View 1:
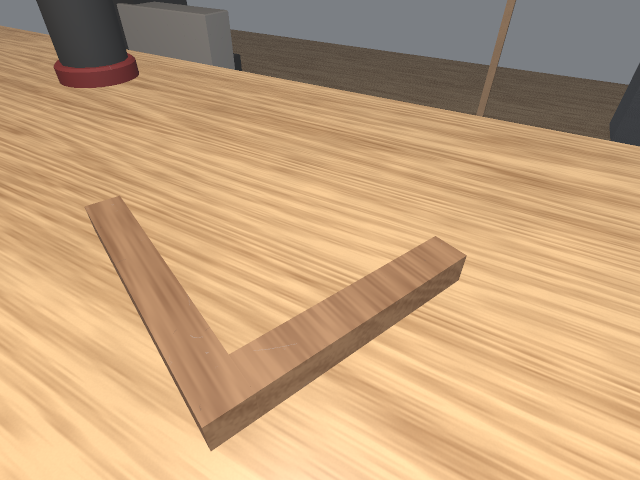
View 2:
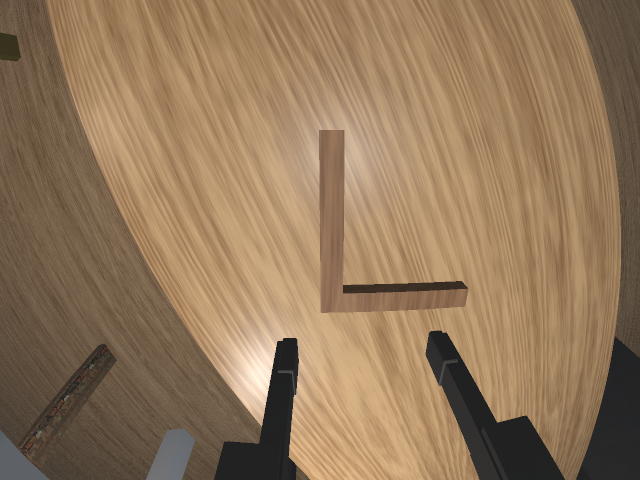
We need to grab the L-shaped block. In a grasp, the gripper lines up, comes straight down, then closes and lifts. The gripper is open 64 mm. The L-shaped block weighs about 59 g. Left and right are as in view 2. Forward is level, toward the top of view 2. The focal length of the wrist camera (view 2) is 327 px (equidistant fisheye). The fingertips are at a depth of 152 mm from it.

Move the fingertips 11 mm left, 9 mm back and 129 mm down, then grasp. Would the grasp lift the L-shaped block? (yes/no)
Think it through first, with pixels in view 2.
Open fingertips: (294, 264) and (369, 262)
Their height above the table: 21 mm
Way in: clear.
Between the pads: nothing. They close 3 mm short of it.
Answer: no
